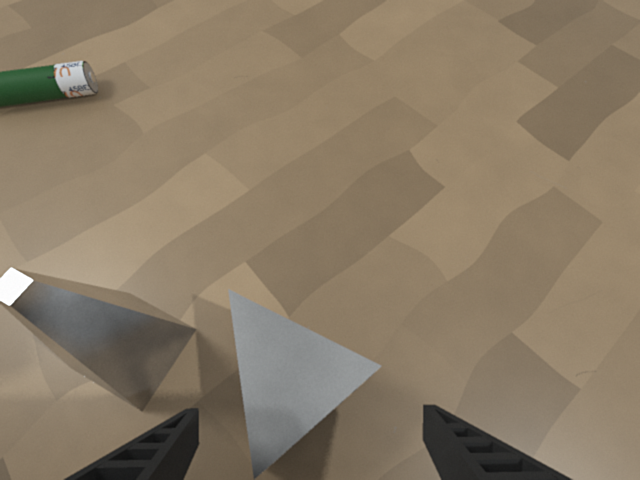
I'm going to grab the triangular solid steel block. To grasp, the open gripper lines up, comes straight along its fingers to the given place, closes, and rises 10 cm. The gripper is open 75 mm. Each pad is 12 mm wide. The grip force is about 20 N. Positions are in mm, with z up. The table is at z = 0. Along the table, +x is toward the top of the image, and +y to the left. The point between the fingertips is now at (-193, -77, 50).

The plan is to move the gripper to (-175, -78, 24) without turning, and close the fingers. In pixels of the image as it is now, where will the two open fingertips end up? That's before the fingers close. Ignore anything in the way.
(225, 377) and (402, 374)

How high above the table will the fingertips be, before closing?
24 mm

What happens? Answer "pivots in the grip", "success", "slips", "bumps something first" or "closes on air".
success

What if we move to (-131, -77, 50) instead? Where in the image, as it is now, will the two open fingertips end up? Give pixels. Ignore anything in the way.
(222, 254) and (403, 254)

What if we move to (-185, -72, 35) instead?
(201, 403) and (397, 399)
